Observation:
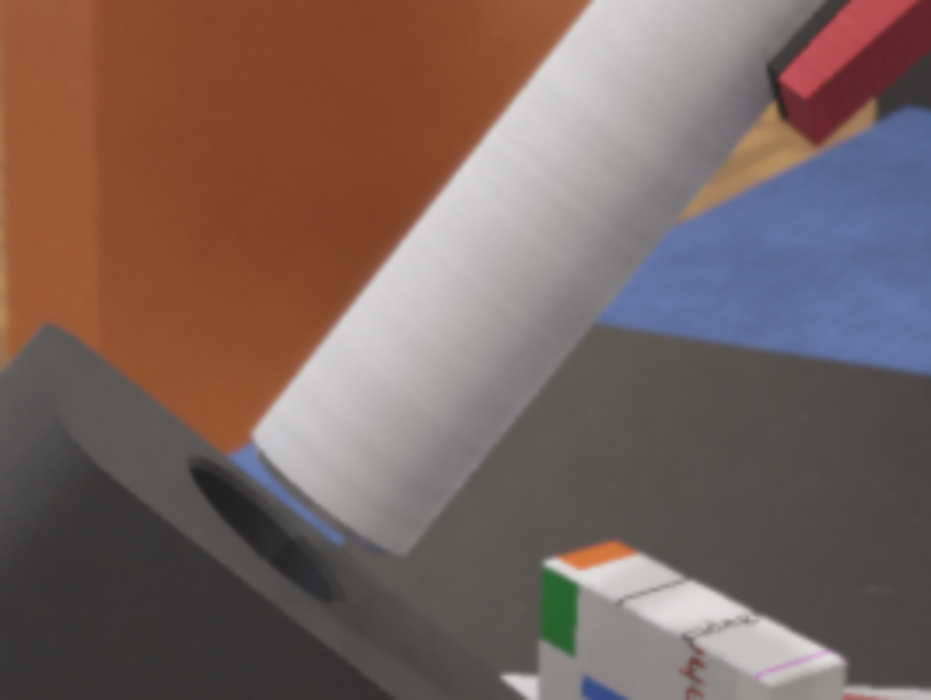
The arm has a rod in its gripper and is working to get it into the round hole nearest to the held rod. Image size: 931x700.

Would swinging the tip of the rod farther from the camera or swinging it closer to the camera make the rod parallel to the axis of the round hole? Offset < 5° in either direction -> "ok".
ok

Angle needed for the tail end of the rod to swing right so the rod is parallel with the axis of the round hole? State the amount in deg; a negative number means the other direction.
+5
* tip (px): (321, 503)
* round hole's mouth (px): (266, 530)
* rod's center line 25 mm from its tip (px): (432, 364)
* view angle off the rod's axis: 81°
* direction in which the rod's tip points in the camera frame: [-0.61, 0.76, 0.22]
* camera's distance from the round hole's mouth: 43.4 cm
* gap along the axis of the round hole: 9.0 mm
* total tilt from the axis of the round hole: 5°
